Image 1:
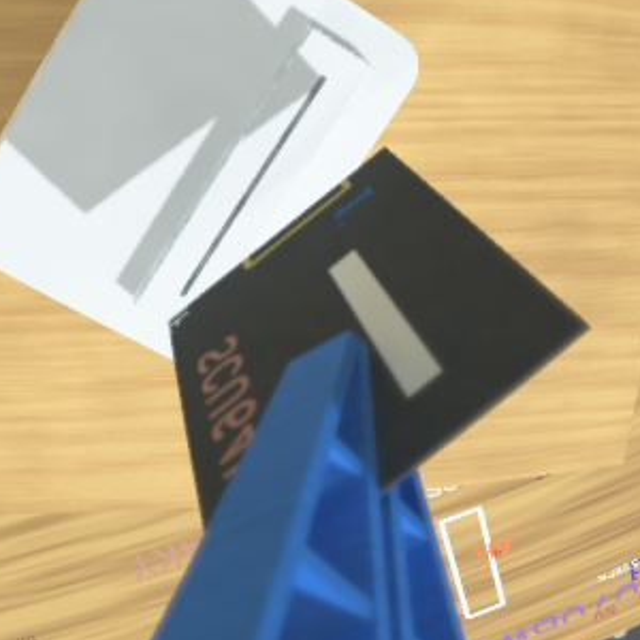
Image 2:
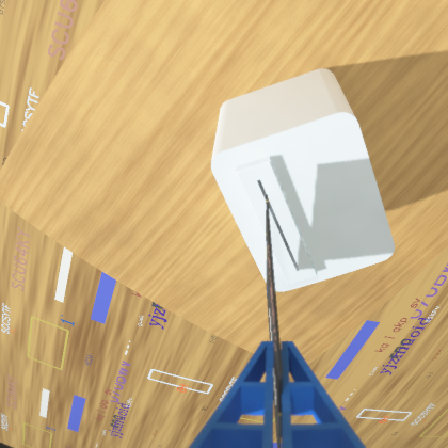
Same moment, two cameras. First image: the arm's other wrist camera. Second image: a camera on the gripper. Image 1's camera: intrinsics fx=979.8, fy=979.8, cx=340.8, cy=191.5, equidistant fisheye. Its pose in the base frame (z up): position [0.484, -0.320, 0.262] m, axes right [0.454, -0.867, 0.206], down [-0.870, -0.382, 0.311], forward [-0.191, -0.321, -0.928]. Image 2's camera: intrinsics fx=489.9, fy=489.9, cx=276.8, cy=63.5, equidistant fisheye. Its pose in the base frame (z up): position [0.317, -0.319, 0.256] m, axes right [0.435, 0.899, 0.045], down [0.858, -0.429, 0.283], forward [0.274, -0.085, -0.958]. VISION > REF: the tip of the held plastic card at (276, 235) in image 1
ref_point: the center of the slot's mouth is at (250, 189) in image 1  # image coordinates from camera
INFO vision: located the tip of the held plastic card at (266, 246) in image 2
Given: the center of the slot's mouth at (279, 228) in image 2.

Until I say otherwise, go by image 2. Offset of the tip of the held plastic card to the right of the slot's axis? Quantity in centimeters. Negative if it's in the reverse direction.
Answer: -0.60
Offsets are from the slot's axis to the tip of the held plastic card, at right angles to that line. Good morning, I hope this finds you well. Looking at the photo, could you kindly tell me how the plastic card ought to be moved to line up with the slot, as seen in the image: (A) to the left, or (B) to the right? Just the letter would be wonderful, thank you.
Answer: B
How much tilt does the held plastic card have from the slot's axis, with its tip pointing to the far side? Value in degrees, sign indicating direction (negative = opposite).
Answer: -2
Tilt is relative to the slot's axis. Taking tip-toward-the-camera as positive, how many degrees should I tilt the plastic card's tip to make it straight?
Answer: -2 degrees
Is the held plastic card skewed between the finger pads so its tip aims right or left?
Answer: left
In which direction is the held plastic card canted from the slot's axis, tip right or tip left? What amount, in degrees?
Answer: 1° left
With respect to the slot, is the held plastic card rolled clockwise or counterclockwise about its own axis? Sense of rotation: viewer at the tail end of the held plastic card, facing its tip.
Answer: clockwise
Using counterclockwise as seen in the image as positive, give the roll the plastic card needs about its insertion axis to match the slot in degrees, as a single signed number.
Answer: 19
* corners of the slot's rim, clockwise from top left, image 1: (319, 78), (325, 81), (186, 294), (180, 291)
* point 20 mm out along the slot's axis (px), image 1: (263, 222)
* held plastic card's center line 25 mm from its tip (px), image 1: (300, 282)
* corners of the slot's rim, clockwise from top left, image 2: (257, 182), (260, 181), (299, 269), (296, 270)
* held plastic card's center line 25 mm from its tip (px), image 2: (269, 286)
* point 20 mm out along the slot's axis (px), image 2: (281, 256)
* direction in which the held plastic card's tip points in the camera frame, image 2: [-0.06, -0.32, 0.95]
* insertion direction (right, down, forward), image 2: [-0.04, -0.28, 0.96]
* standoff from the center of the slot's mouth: 1.35 cm
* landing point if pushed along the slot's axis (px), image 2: (266, 227)
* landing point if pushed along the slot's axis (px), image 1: (266, 212)
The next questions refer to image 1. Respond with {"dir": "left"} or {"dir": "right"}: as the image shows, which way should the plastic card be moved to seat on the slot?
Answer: {"dir": "left"}
